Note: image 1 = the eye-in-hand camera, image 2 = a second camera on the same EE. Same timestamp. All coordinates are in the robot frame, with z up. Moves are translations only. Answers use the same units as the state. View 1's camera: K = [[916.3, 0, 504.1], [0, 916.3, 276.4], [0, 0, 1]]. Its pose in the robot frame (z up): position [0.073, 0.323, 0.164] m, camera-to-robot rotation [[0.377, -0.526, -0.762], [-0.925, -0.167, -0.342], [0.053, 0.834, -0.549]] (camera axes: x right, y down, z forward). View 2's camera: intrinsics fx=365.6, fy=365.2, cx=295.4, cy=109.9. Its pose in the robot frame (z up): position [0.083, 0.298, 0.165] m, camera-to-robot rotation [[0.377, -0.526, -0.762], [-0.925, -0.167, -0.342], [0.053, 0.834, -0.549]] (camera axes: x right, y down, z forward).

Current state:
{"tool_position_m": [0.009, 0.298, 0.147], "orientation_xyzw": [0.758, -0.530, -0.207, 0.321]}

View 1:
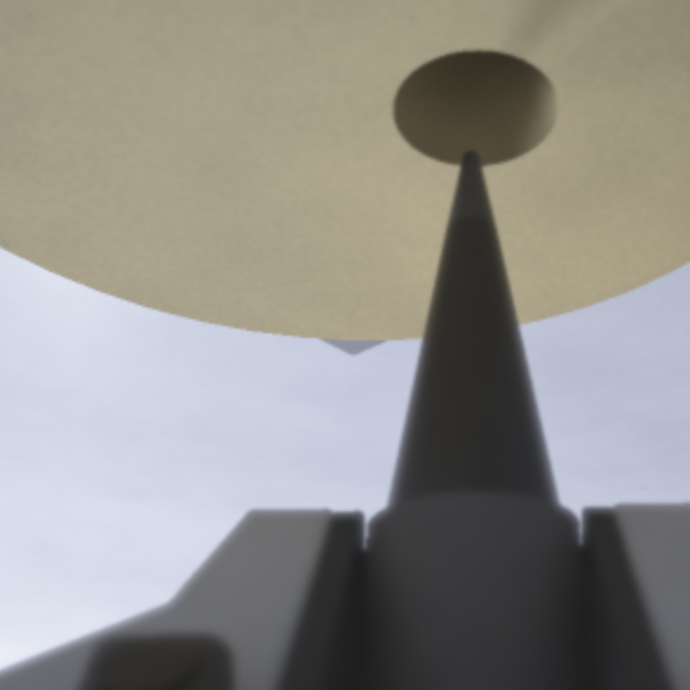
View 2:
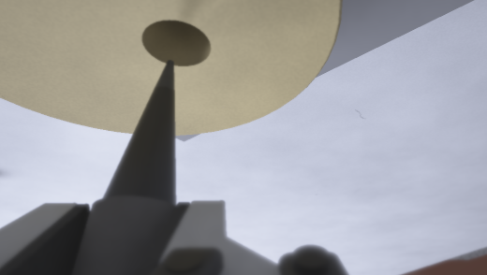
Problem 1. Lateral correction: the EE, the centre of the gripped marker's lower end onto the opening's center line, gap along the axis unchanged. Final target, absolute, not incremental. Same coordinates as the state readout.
[0.009, 0.297, 0.147]
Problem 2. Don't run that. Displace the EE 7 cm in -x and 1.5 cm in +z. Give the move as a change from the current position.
[-0.070, 0.000, 0.015]
